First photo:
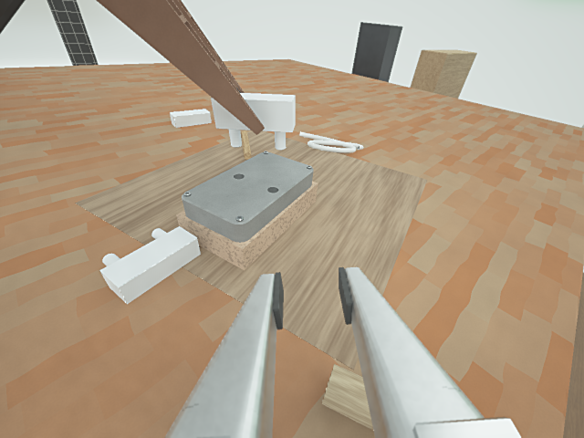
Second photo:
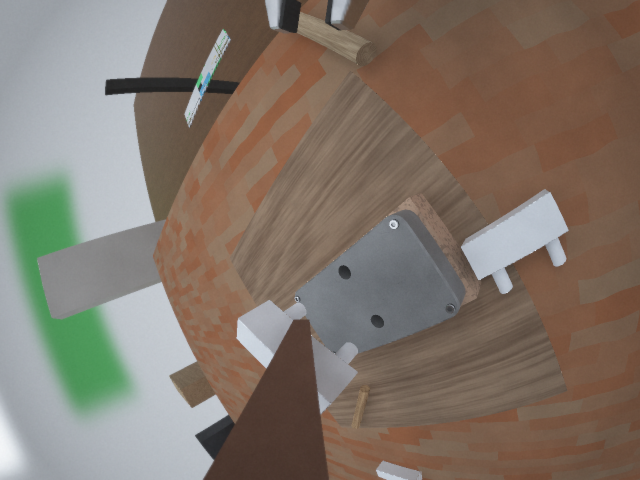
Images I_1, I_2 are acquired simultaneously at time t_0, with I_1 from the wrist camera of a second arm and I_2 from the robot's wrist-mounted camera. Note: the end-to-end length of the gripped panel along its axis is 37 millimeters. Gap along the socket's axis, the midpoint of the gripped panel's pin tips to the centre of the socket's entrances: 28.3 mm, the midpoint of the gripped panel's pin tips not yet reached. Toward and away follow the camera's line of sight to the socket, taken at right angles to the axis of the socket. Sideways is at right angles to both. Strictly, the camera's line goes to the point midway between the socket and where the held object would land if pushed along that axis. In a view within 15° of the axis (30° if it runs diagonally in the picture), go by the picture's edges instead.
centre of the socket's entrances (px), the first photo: (255, 183)
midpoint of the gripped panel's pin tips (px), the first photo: (258, 146)
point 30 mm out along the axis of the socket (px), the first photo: (254, 148)
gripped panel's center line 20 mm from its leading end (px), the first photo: (256, 121)
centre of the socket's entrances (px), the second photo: (361, 297)
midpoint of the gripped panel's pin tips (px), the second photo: (325, 328)
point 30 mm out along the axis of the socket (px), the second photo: (329, 321)
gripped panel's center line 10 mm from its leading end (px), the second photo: (314, 338)
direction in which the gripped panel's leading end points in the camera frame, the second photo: [0.60, -0.28, 0.75]
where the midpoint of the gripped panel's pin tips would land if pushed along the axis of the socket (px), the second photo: (354, 305)
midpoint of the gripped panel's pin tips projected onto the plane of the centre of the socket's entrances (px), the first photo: (259, 178)
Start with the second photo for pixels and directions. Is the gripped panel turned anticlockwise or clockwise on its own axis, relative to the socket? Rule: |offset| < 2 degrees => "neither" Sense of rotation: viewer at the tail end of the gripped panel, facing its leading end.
anticlockwise
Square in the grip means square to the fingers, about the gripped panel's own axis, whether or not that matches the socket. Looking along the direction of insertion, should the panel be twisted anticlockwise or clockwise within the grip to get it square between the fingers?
anticlockwise
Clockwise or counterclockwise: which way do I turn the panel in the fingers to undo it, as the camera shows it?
counterclockwise
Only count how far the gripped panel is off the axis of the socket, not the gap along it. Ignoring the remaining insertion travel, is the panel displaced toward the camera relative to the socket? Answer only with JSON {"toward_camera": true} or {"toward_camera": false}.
{"toward_camera": false}
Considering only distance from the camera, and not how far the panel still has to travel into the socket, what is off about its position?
It is too far from the camera
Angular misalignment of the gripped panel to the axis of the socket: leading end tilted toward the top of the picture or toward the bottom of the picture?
up
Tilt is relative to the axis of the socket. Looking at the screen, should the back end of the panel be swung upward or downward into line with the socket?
upward
